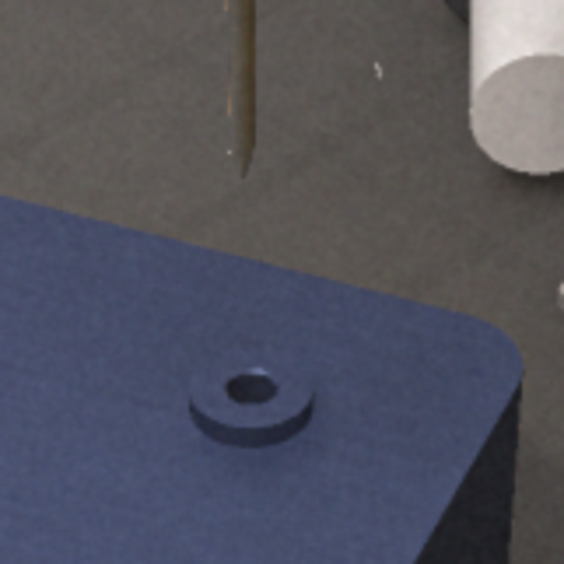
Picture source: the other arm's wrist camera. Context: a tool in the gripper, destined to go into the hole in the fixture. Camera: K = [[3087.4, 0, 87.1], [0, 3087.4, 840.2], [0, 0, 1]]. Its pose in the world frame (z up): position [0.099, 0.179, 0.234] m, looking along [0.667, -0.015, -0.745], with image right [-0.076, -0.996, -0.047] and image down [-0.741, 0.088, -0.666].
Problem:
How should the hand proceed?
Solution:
It's lined up and straight, so push it straight in.
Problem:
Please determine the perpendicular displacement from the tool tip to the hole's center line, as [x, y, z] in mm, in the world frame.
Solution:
[-0.8, -0.4, 0.0]
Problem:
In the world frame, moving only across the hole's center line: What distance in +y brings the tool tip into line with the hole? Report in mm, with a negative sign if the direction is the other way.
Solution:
-0.4
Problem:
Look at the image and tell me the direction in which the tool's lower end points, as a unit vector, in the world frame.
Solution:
[0.00, 0.00, -1.00]
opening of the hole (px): (251, 387)
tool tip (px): (243, 177)
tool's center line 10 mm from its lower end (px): (242, 80)
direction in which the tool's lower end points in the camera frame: [0.05, 0.67, 0.74]
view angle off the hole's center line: 50 degrees
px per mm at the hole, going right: 10.7
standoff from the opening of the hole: 23.3 mm
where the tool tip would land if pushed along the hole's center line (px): (245, 382)
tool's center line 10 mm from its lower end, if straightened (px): (242, 80)
